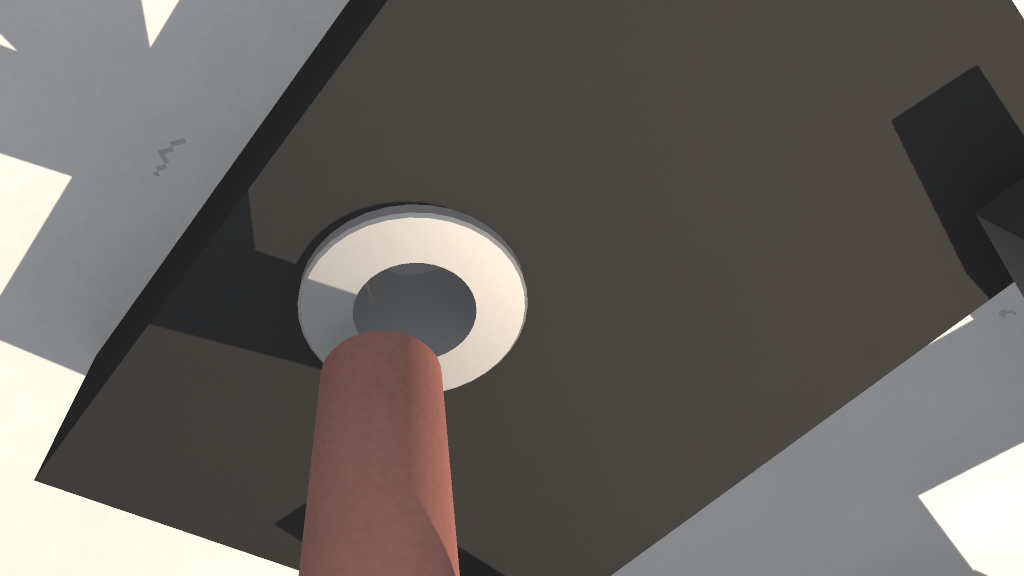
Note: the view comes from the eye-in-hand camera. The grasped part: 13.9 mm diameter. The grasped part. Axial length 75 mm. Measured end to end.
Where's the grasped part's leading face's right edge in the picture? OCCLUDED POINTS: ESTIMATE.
(423, 364)
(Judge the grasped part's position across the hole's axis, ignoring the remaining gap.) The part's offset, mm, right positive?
-4.0 mm
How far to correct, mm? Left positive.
-4.0 mm
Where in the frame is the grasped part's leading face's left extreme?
(339, 367)
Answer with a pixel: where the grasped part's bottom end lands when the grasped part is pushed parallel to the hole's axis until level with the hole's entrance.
(382, 352)
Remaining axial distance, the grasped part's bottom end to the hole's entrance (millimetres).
2.5 mm
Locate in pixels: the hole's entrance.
(415, 314)
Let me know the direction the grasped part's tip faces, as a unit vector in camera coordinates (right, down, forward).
[-0.13, -0.58, 0.81]
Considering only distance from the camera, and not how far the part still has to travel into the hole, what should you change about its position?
Move it closer to the camera
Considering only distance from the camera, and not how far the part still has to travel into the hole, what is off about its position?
It is too far from the camera
